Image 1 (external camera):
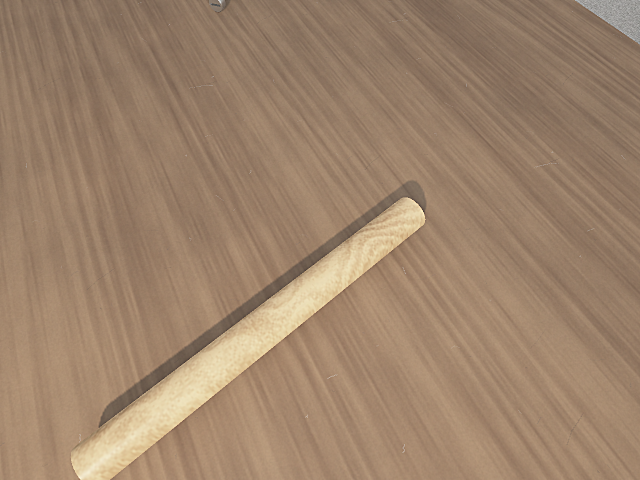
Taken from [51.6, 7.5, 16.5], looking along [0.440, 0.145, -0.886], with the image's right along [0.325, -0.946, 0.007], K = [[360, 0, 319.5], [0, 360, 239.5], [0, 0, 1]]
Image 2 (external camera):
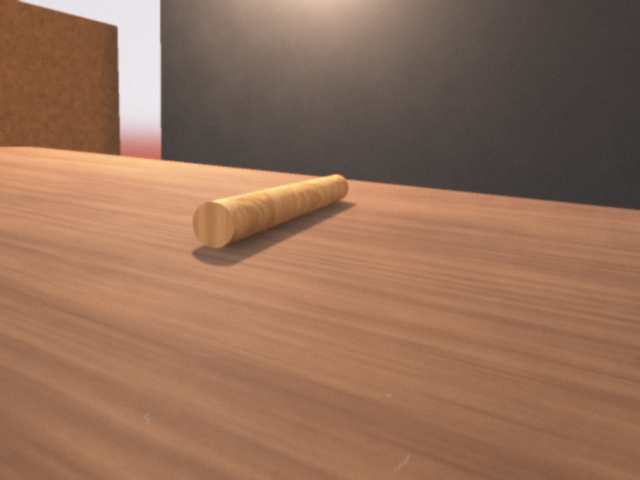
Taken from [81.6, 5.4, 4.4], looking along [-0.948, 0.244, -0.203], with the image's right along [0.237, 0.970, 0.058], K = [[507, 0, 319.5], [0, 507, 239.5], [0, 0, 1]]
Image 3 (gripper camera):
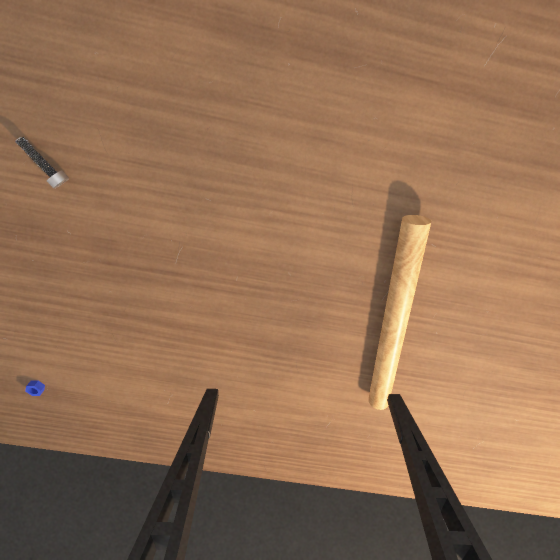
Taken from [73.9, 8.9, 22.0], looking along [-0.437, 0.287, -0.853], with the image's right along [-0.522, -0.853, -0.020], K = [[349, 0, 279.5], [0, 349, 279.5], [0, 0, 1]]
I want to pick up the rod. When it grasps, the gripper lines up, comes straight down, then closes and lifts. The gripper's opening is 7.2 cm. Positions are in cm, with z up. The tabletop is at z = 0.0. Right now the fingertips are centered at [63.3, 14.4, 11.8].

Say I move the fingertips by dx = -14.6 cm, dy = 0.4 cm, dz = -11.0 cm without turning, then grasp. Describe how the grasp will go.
It's held firmly, and lifts cleanly.

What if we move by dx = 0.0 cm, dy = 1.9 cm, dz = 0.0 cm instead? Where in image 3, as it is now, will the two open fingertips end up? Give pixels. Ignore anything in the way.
[183, 407] and [346, 411]

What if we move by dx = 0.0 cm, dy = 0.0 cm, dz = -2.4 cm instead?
[227, 352] and [375, 356]

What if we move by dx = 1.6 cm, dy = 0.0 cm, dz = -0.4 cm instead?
[197, 362] and [370, 367]

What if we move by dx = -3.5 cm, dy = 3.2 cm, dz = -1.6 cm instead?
[214, 429] and [348, 433]

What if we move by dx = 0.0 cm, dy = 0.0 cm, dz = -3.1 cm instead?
[229, 342] and [372, 346]

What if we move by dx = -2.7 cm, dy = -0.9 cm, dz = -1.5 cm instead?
[272, 393] and [419, 398]

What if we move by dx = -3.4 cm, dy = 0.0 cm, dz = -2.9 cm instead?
[265, 386] and [398, 390]

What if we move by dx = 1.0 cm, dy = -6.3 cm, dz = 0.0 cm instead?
[341, 316] and [540, 321]
